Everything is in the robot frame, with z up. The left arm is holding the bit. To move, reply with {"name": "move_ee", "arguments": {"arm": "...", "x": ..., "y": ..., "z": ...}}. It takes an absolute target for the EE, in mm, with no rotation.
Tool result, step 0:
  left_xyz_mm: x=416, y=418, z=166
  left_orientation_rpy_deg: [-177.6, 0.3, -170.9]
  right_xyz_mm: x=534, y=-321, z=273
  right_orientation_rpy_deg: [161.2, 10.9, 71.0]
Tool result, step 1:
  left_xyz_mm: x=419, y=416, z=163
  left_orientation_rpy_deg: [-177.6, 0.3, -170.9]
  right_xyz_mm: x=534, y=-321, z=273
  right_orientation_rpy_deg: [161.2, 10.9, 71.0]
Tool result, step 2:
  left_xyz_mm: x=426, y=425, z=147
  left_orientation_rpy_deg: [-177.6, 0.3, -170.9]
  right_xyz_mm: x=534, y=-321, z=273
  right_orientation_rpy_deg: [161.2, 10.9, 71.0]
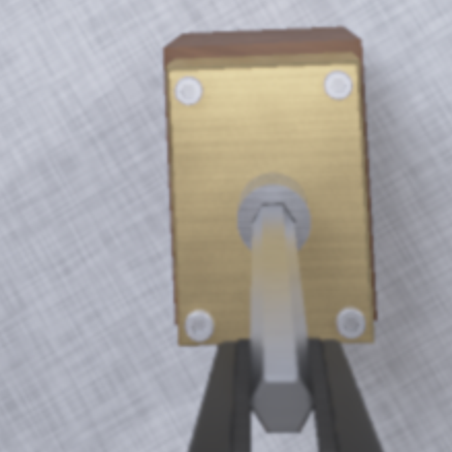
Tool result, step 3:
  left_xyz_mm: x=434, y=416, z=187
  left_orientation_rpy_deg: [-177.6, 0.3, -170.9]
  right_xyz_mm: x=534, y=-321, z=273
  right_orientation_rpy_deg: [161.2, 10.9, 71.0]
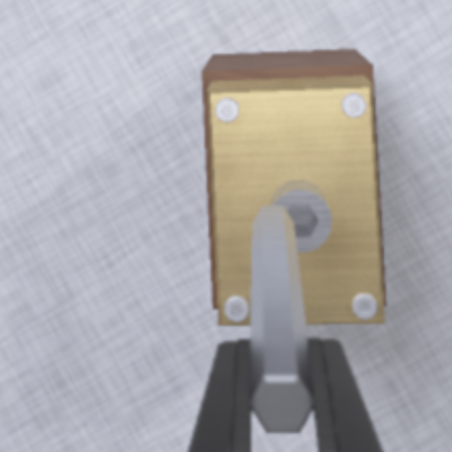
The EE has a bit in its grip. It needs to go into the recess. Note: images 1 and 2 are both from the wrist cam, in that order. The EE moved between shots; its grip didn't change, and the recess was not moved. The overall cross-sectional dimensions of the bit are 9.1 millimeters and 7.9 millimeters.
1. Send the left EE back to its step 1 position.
{"name": "move_ee", "arguments": {"arm": "left", "x": 419, "y": 416, "z": 163}}
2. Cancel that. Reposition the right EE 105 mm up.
{"name": "move_ee", "arguments": {"arm": "right", "x": 534, "y": -321, "z": 378}}
